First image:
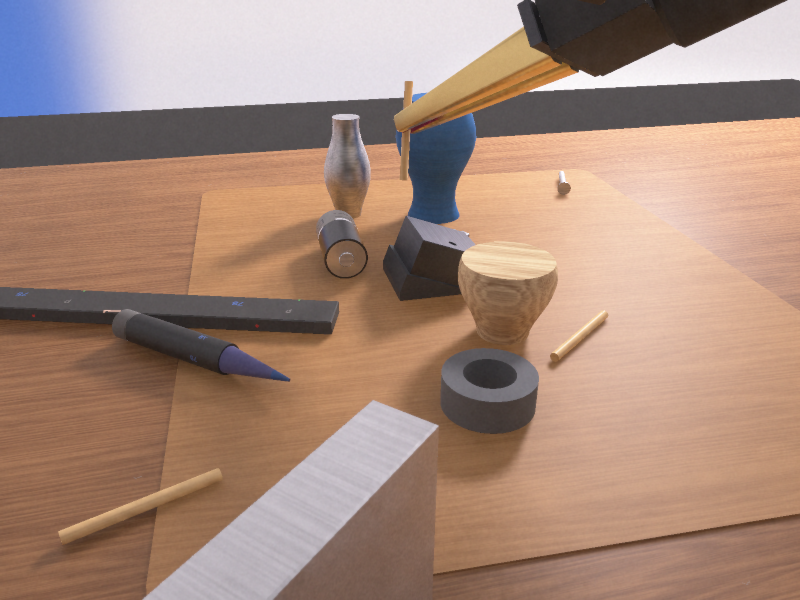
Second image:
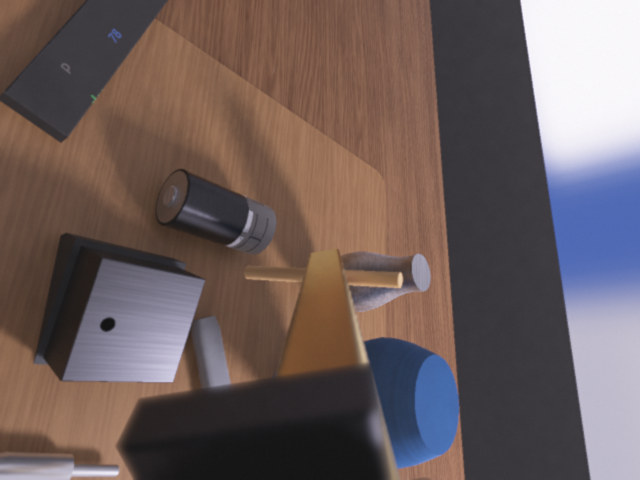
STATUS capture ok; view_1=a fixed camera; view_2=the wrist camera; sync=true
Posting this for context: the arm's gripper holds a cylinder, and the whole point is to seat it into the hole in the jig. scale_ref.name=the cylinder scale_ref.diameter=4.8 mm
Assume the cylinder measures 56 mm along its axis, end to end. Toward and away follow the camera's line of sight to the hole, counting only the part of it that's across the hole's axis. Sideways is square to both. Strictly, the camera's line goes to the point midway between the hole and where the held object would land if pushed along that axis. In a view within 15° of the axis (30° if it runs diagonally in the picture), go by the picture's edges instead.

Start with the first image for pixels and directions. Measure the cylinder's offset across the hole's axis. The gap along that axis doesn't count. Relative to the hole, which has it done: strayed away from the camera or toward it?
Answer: away
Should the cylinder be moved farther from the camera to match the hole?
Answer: No
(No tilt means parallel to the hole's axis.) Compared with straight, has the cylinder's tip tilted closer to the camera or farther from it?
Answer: Closer to the camera.
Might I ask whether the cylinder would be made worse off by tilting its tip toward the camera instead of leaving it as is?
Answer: Yes
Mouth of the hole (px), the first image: (452, 243)
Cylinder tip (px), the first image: (403, 180)
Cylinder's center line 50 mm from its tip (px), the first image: (408, 92)
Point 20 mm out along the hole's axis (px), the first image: (466, 211)
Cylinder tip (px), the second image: (248, 272)
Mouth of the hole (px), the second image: (107, 324)
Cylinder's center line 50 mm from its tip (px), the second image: (381, 279)
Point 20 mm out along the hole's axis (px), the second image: (132, 344)
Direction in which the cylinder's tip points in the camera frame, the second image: [-0.90, -0.01, 0.44]
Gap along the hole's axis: 19.0 mm
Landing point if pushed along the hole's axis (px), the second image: (219, 261)
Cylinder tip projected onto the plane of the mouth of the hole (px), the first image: (392, 209)
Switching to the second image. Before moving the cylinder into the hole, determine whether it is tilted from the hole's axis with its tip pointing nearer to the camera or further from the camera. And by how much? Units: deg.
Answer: Nearer, 12°
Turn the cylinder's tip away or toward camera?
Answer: away
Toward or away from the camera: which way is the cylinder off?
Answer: Away from the camera
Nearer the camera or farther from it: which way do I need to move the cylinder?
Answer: Nearer the camera.
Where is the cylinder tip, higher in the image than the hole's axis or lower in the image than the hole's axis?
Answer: Higher
